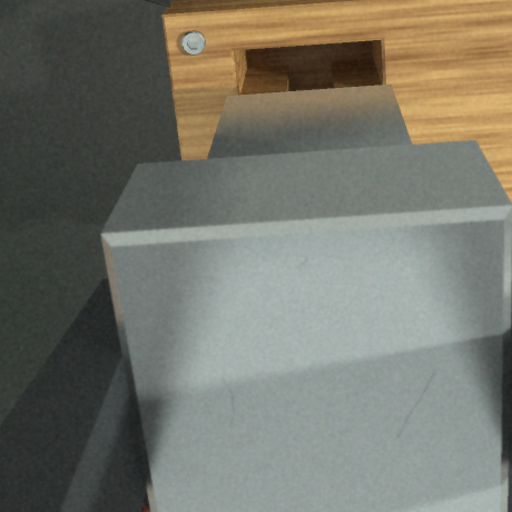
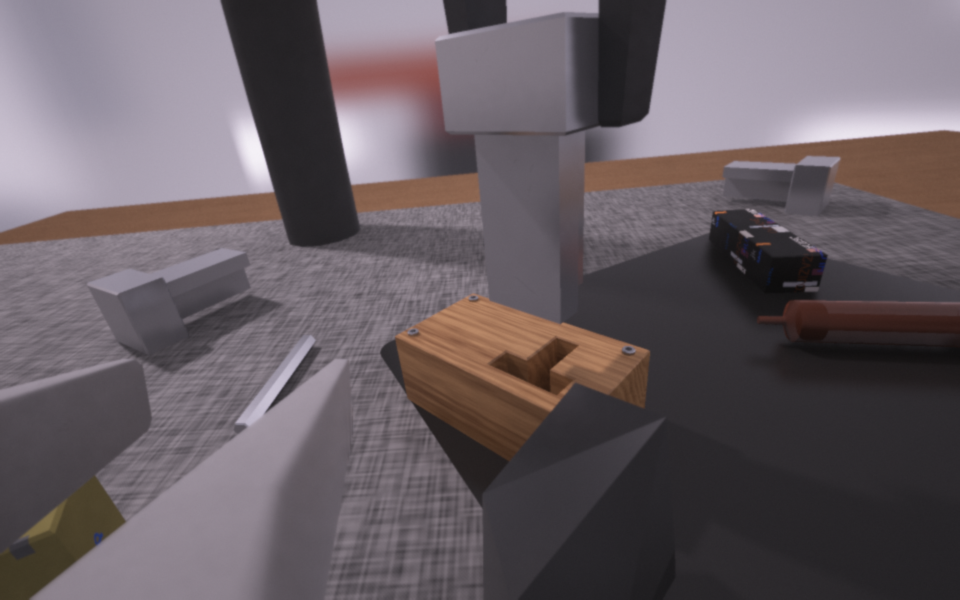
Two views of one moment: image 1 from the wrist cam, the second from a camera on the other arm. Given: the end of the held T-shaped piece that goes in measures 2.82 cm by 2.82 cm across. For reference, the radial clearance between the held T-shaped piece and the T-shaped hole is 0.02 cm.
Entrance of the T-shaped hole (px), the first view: [312, 118]
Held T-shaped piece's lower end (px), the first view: [314, 168]
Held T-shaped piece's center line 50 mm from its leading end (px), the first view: [317, 288]
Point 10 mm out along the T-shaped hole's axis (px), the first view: [313, 132]
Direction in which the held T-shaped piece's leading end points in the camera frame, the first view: [-0.02, -0.42, 0.91]
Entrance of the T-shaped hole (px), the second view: [545, 358]
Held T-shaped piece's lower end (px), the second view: [548, 294]
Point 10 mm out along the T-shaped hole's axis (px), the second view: [544, 334]
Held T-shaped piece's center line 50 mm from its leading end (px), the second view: [544, 138]
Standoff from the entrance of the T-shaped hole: 24 mm
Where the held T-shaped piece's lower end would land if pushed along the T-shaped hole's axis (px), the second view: [549, 354]
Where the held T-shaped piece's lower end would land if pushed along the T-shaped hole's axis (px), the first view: [313, 131]
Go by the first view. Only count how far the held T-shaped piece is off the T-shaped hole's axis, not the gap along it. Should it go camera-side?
Yes.
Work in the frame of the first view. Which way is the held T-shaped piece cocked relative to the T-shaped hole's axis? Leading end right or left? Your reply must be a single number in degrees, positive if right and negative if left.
+0.2
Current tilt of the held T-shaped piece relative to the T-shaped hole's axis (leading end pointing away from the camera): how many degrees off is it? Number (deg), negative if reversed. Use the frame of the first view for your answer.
+0.2
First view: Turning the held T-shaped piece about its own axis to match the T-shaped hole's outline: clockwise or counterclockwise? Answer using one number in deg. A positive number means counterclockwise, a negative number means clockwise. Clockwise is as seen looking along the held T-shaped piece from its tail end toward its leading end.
0.0
